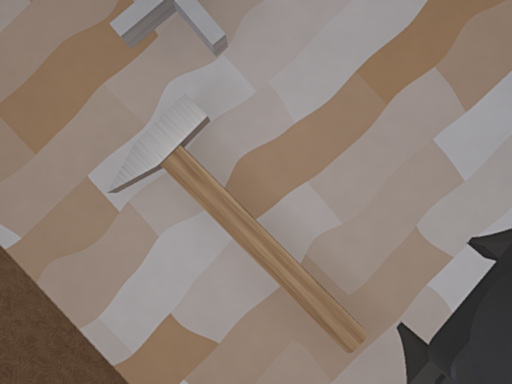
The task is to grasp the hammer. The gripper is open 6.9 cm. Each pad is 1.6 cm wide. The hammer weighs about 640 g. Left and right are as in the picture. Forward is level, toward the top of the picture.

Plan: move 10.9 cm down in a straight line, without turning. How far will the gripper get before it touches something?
All the way
